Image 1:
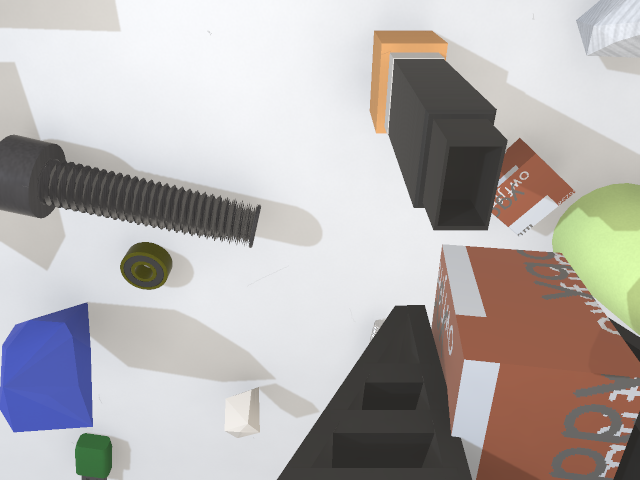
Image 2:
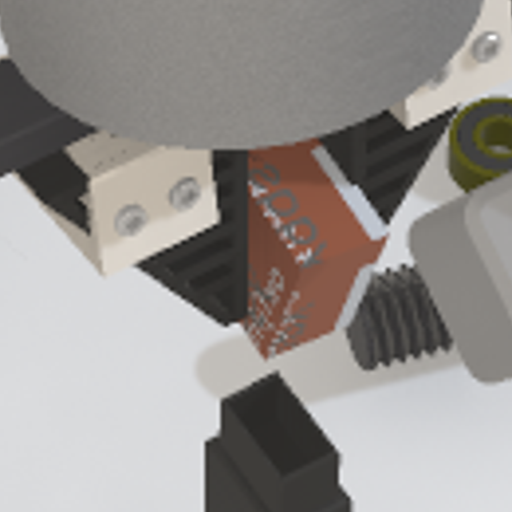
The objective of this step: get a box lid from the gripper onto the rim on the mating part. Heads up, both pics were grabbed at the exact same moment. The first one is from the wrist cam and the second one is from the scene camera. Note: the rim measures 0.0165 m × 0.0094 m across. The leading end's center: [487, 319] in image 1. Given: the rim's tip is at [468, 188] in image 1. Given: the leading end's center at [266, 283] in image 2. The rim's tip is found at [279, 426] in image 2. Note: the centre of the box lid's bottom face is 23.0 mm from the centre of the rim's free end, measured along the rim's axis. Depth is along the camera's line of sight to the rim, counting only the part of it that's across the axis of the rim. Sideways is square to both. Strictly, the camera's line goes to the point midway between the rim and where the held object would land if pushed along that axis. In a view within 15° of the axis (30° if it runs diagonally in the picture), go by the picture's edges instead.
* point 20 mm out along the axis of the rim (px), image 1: [509, 257]
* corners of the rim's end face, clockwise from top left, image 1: [447, 140], [507, 140], [487, 230], [433, 230]
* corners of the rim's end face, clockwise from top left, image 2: [220, 399], [277, 370], [340, 454], [282, 484]
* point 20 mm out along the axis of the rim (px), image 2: [283, 344]
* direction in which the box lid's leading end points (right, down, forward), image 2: [-0.24, 0.61, 0.76]
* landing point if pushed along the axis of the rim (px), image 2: [263, 379]
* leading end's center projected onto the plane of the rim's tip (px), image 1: [447, 229]
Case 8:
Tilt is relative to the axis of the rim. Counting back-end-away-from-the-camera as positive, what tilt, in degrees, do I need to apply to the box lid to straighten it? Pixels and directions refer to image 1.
11 degrees
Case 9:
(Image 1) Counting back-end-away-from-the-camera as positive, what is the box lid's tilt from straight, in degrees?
-11 degrees
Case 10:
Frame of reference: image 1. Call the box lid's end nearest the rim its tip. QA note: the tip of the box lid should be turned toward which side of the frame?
Left
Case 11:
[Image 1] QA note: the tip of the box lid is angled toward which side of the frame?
Right
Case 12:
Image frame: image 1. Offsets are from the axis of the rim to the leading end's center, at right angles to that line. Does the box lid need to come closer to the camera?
Yes.
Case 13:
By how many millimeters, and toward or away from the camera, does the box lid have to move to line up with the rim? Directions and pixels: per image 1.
5.6 mm toward the camera.
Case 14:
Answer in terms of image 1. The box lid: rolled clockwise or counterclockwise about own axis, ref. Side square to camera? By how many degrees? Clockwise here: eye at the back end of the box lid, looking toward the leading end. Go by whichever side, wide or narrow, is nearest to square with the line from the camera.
22 deg clockwise
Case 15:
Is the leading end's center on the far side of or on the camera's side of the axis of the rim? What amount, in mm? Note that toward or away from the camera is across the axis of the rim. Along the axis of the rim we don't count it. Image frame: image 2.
7.9 mm to the far side
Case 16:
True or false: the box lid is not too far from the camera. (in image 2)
False
